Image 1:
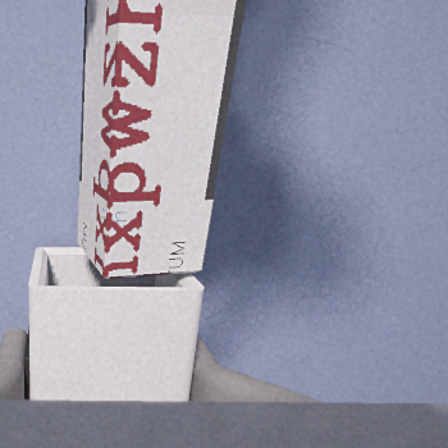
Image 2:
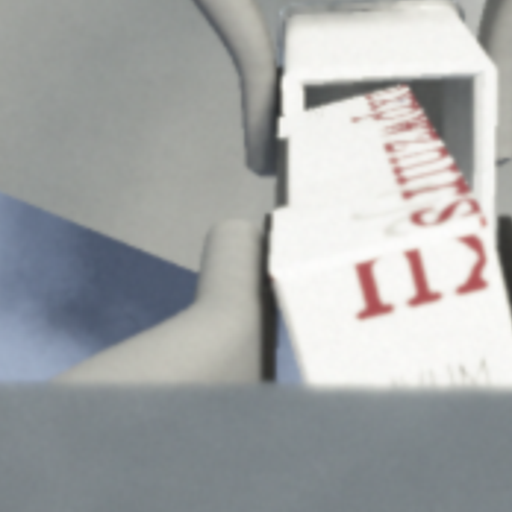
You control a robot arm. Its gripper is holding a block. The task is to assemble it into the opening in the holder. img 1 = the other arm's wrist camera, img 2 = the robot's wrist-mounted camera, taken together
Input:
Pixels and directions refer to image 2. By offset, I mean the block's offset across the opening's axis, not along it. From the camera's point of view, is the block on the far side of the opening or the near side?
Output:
The near side

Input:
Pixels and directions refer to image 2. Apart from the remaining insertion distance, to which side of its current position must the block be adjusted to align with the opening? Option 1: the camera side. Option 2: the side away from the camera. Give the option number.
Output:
2

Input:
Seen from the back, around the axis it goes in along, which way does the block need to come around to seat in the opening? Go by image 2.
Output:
Clockwise

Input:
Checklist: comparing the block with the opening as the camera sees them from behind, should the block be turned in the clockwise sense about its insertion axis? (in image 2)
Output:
Yes

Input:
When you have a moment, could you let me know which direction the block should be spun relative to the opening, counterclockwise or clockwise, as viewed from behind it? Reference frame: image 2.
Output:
Clockwise

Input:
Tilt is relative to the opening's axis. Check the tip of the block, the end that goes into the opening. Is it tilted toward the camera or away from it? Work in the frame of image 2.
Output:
Away from it

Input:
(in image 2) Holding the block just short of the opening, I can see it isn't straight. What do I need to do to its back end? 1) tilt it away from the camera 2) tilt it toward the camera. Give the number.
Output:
1

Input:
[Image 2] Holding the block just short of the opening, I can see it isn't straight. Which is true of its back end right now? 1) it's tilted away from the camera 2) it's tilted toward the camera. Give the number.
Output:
2

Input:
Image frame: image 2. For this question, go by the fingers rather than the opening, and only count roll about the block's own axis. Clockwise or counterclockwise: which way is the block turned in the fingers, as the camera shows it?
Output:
counterclockwise

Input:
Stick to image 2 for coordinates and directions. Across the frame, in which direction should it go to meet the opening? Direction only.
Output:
right

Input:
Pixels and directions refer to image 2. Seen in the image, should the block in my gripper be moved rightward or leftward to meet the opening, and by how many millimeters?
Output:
Rightward, 5 mm

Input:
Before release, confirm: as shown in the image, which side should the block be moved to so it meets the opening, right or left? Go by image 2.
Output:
Right
